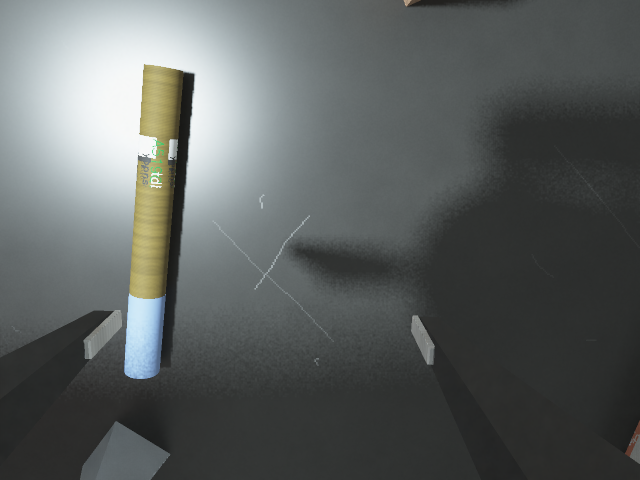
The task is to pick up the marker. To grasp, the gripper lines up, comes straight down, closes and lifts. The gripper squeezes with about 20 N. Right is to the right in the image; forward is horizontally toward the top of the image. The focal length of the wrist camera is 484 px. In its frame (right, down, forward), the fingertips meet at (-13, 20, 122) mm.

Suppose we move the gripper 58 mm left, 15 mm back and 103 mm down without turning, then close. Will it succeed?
Yes.
